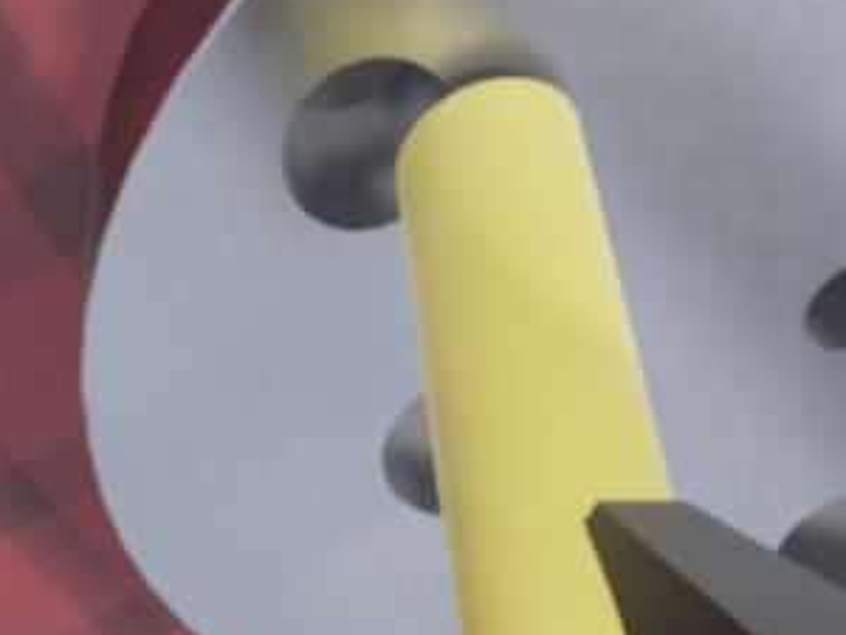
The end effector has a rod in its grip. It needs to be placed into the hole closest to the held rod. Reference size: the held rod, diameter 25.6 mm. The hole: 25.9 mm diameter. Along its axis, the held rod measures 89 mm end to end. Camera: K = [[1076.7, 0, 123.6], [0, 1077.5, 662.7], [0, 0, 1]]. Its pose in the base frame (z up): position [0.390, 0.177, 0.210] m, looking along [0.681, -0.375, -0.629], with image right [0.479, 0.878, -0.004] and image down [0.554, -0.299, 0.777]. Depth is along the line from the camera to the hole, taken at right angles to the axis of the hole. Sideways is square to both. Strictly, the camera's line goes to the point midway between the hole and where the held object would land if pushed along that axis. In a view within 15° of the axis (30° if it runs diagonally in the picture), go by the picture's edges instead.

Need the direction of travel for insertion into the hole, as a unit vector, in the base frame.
[0.00, 0.00, -1.00]
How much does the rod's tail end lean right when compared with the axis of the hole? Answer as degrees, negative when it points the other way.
-7
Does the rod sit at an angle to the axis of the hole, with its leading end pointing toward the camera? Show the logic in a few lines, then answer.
If it were straight, the rod would be seen about 31° from end-on
It's seen about 42° from end-on
Its tail end leans 42 - 31 = 11° away from the camera, so its leading end points toward the camera
Answer: yes
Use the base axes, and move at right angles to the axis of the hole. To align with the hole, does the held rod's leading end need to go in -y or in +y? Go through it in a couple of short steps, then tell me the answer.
Move right ≈ -14.4 mm, along [-0.02, 1.00, 0.00]
Move away from the camera ≈ -8.3 mm, along [1.00, 0.02, 0.00]
y: -14.4 × 1.0 + -8.3 × 0.02 = -14.6 mm
Answer: -y
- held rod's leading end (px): (485, 159)
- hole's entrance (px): (369, 149)
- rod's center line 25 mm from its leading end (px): (510, 286)
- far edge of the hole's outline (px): (397, 220)
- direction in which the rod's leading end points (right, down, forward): [0.01, -0.90, 0.44]
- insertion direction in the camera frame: [0.00, -0.78, 0.63]
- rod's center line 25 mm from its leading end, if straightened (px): (524, 250)
